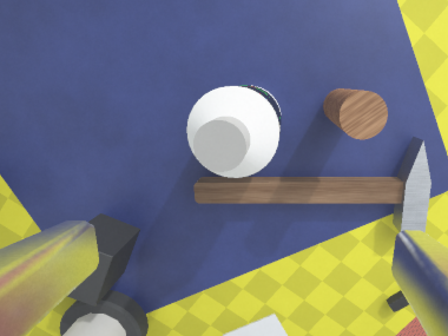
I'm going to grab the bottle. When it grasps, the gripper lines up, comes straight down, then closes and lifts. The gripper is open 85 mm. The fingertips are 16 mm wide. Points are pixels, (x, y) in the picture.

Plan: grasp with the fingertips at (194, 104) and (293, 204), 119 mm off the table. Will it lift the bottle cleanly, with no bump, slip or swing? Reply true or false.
true
